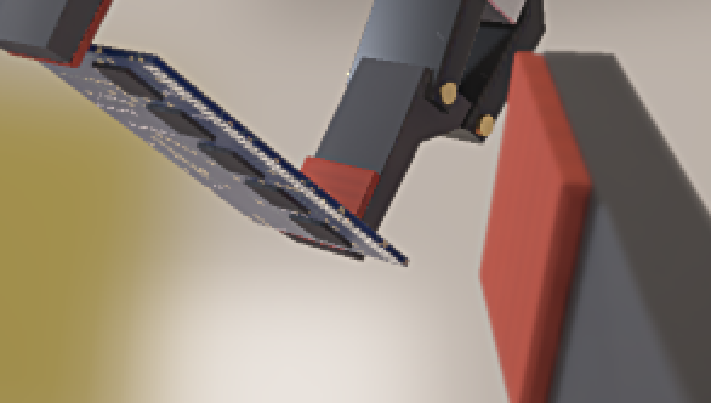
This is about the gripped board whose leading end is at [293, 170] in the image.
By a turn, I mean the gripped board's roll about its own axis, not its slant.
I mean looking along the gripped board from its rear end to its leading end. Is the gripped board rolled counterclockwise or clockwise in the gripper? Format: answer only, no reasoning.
counterclockwise
